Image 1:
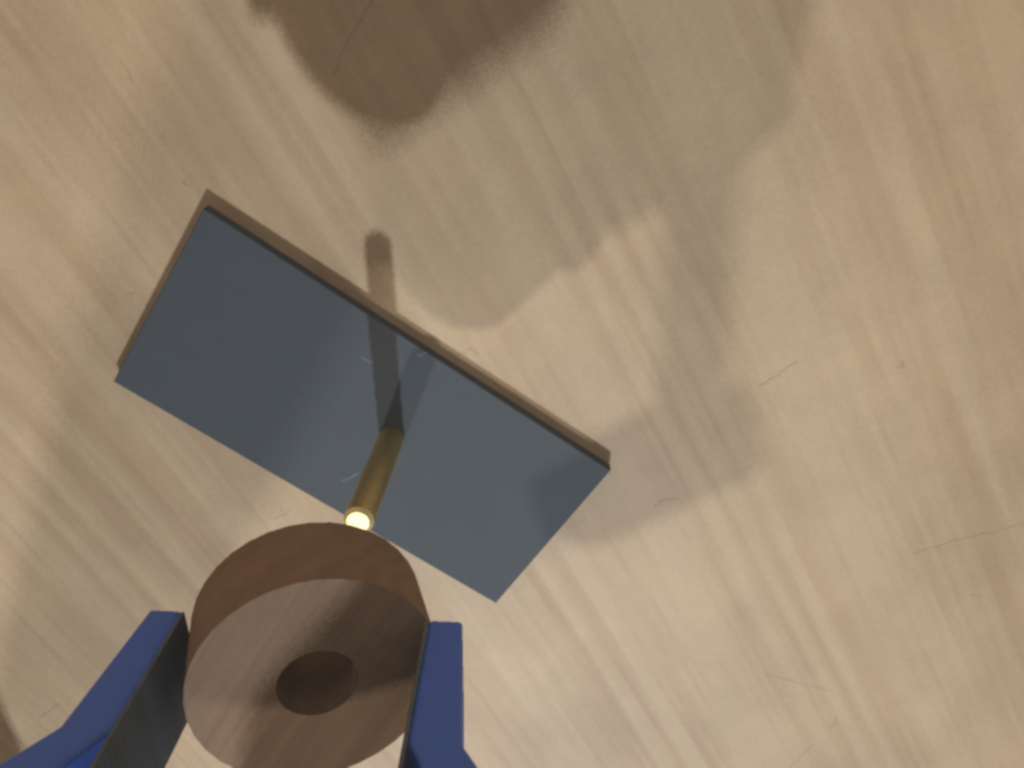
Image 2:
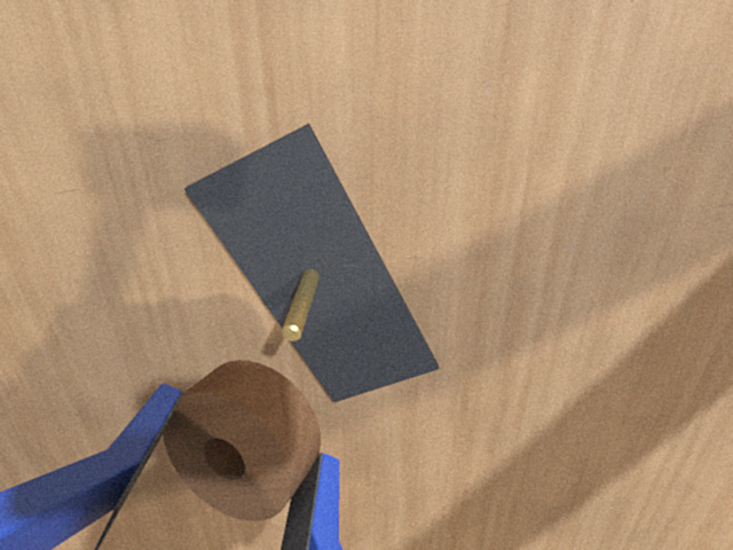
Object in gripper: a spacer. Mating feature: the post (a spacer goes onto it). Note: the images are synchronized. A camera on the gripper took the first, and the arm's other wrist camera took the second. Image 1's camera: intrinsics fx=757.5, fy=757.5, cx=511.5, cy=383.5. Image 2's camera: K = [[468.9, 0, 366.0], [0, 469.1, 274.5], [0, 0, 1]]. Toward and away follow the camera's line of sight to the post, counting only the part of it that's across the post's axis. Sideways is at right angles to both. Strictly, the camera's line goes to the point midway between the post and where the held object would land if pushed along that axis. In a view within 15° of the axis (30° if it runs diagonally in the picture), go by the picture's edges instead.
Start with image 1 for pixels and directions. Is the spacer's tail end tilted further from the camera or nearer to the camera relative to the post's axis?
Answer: Nearer
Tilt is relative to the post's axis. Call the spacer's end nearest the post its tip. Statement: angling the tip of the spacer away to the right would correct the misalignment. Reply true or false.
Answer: true
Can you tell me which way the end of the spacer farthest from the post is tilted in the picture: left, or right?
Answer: Right
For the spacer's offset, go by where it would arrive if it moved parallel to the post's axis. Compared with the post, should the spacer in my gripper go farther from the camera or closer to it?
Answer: It should go farther from the camera.
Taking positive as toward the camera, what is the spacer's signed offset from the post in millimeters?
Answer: +3.3 mm
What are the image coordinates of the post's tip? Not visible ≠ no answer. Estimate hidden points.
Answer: [357, 522]
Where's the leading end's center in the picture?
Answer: [310, 617]
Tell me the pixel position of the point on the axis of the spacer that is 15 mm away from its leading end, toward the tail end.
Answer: [317, 680]
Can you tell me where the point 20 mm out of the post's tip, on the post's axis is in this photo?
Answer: [334, 582]
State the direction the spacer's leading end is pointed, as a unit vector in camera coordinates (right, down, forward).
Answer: [-0.30, -0.37, 0.88]
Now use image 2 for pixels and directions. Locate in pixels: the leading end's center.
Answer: [259, 420]
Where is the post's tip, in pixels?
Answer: [291, 334]
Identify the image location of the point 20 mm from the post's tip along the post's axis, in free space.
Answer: [276, 376]
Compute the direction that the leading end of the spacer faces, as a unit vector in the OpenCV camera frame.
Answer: [0.36, -0.33, 0.87]
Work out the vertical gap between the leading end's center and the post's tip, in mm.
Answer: 34.0 mm
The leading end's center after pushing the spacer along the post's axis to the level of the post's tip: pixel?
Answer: [286, 342]
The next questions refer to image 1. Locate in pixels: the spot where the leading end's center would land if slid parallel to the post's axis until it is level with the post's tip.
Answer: [356, 507]
